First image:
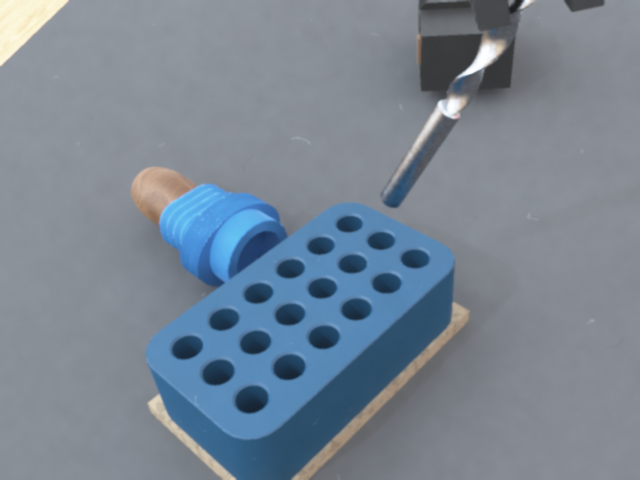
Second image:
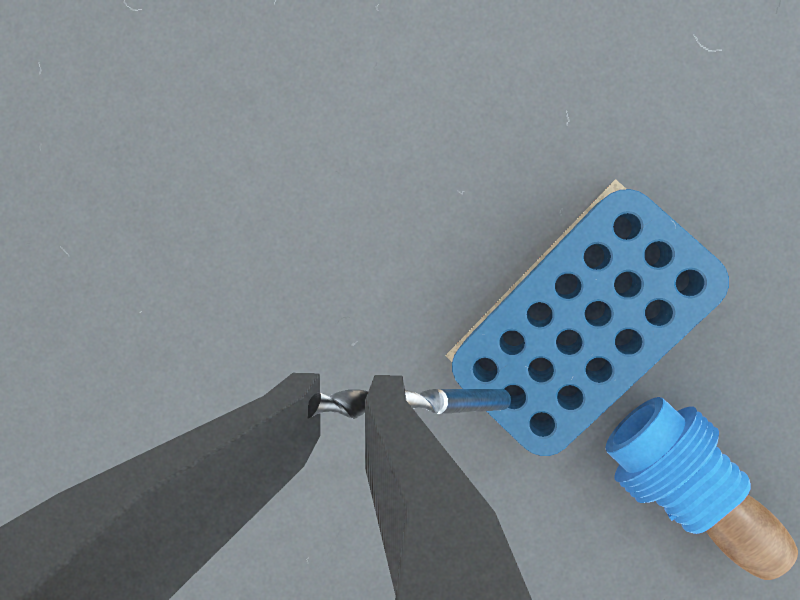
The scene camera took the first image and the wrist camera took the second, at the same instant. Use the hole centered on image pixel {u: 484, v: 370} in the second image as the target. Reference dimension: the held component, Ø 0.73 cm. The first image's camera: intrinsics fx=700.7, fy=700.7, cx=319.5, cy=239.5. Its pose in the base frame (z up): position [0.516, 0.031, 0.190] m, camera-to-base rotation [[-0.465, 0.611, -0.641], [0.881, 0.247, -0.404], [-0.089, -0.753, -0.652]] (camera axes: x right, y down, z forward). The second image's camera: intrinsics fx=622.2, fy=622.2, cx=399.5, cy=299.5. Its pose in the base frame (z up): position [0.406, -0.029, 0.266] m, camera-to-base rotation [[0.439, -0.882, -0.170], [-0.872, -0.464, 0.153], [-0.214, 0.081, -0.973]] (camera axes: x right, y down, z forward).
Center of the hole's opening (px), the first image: [415, 257]
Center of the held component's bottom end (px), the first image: [389, 200]
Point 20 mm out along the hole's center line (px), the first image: [415, 210]
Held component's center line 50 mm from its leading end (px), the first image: [466, 84]
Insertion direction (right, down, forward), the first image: [0.09, 0.75, 0.65]
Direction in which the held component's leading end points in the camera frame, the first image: [-0.33, 0.58, 0.75]
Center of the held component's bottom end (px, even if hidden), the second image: [502, 399]
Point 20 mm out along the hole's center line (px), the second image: [480, 381]
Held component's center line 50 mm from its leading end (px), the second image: [419, 402]
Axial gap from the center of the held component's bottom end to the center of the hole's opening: 19.5 mm
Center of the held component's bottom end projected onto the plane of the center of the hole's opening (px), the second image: [505, 387]
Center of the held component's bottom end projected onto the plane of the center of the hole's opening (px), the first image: [391, 246]
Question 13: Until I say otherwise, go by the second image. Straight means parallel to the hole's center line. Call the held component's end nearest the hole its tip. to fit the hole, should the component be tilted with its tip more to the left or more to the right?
left
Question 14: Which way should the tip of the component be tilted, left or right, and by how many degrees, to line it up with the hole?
Left, 25 degrees
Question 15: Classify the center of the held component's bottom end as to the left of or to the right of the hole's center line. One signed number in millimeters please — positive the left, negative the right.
-7.6
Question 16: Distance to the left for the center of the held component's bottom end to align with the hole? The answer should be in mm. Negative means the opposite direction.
7.6
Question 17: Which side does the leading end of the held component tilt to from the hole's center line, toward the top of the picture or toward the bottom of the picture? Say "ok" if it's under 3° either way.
Down
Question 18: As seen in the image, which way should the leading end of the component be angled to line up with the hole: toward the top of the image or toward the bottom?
top
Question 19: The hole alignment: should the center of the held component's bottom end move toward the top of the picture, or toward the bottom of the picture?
Up
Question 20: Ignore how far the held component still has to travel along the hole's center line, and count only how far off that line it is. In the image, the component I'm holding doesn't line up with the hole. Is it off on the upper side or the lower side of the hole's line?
lower
